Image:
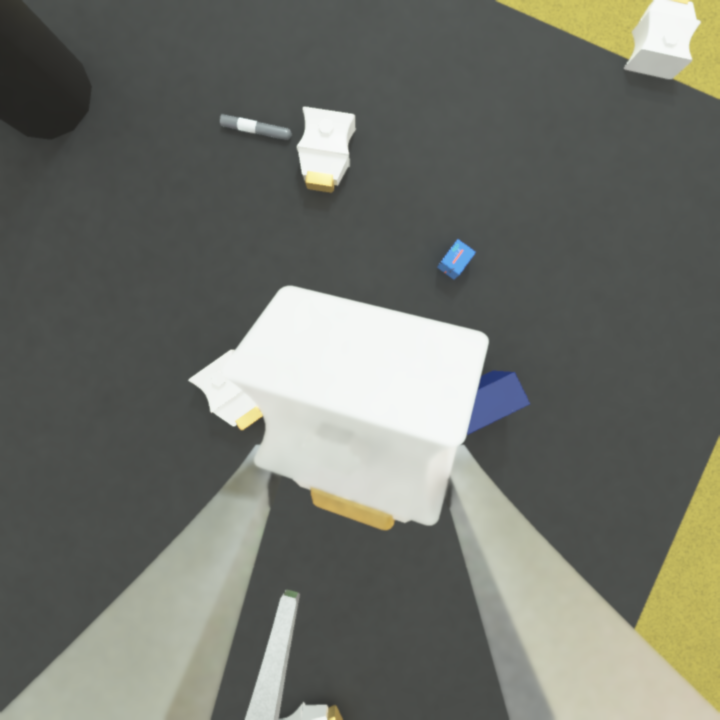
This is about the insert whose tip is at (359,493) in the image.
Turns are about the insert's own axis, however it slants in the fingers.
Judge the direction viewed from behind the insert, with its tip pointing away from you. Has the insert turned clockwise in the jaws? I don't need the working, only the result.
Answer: yes

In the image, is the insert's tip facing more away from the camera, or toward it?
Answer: away
